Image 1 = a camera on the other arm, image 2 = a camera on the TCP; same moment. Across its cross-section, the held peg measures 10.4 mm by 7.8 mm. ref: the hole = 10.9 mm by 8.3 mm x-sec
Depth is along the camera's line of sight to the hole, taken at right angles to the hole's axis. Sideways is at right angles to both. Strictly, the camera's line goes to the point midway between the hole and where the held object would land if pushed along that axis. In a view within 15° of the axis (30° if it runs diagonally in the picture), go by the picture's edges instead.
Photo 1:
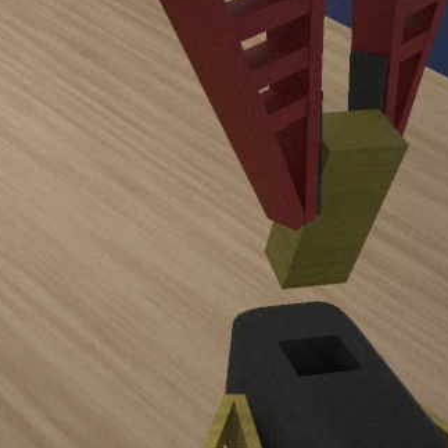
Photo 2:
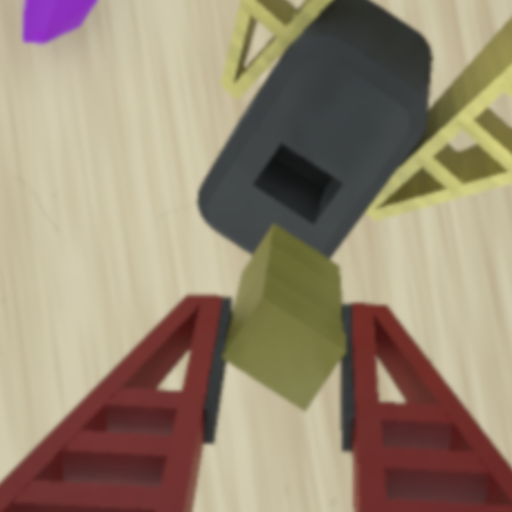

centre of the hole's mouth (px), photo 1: [318, 354]
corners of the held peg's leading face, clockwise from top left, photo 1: [264, 251], [325, 245], [346, 282], [281, 289]
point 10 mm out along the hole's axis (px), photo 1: [328, 306]
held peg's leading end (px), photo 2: [290, 268]
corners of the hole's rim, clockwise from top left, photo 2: [281, 142], [343, 183], [313, 224], [252, 184]
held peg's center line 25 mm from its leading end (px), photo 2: [284, 347]
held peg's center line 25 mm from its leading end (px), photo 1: [351, 140]
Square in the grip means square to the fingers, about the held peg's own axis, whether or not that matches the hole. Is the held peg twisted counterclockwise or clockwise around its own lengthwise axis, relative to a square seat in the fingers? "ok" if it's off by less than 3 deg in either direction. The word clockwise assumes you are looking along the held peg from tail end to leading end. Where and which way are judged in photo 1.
clockwise
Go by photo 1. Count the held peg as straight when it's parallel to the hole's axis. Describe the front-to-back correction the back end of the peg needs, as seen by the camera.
Leaning away from the camera
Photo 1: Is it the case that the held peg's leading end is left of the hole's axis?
yes
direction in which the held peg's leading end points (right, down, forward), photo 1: [-0.01, 0.75, 0.66]
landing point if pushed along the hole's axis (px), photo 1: [290, 346]
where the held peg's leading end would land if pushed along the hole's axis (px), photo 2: [310, 210]
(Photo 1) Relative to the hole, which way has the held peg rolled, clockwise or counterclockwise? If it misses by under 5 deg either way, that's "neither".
neither
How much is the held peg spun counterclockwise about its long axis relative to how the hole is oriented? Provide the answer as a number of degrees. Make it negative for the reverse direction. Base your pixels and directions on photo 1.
0
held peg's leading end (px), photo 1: [304, 266]
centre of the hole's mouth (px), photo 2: [297, 184]
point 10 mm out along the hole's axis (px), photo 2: [285, 216]
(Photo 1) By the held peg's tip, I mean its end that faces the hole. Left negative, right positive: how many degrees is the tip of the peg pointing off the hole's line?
-7°
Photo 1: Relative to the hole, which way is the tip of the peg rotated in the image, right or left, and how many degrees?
Left, 7 degrees
